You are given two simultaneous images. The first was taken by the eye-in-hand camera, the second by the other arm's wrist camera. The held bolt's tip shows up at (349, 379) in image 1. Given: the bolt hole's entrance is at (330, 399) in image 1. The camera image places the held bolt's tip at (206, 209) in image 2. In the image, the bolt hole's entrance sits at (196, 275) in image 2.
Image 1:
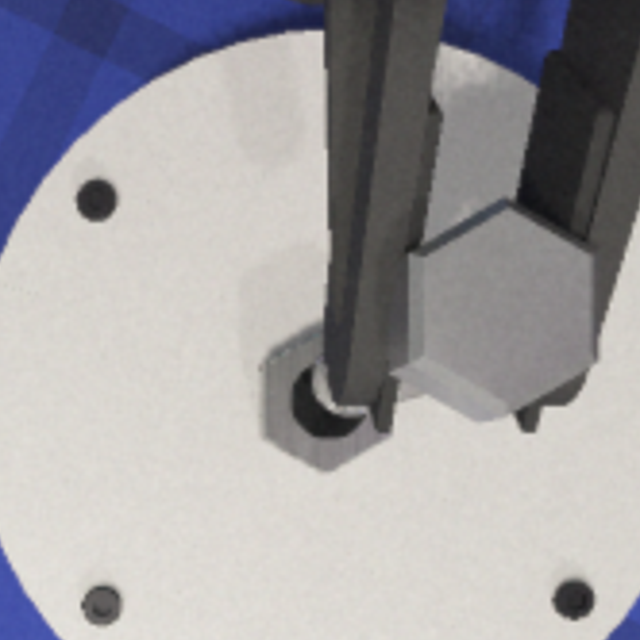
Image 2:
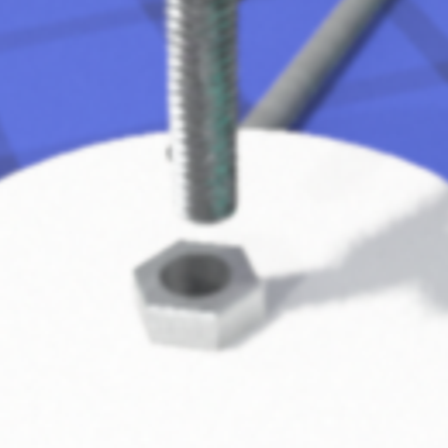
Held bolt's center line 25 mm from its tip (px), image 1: (393, 358)
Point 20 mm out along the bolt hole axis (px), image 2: (189, 163)
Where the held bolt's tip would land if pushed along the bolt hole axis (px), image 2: (209, 269)
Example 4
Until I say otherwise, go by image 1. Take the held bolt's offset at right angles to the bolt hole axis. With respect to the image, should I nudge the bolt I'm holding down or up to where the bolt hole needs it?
down
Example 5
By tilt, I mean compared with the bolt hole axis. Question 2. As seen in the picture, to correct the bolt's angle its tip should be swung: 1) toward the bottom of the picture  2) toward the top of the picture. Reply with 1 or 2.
2
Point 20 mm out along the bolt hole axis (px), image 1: (358, 392)
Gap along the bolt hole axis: 11 mm
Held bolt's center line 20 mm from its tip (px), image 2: (204, 90)
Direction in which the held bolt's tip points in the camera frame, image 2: [-0.05, 0.79, 0.61]
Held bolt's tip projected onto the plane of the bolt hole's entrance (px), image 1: (334, 384)
